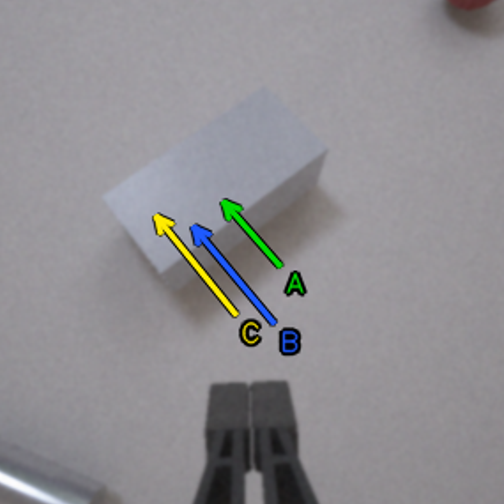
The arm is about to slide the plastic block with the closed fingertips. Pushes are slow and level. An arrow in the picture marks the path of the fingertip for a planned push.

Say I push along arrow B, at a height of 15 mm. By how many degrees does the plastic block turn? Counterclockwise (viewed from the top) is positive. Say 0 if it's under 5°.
-21
